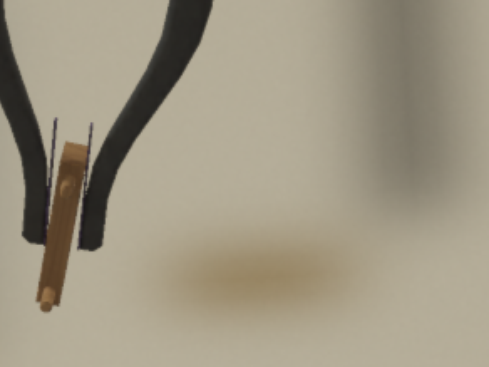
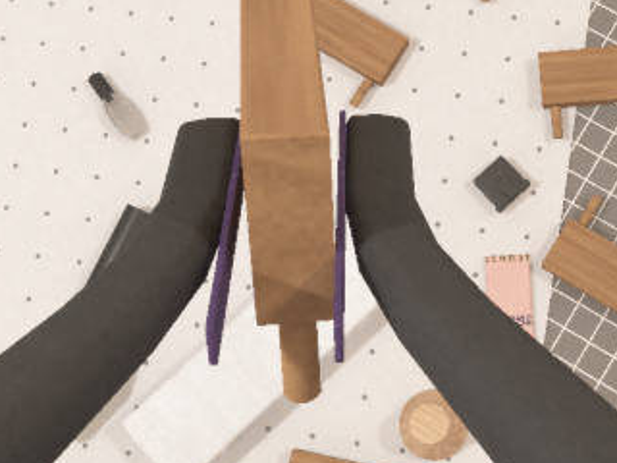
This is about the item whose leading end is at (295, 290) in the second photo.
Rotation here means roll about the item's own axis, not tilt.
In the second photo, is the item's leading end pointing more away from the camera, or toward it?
away
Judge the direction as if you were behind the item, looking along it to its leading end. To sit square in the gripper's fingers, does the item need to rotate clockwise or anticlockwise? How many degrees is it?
5° clockwise
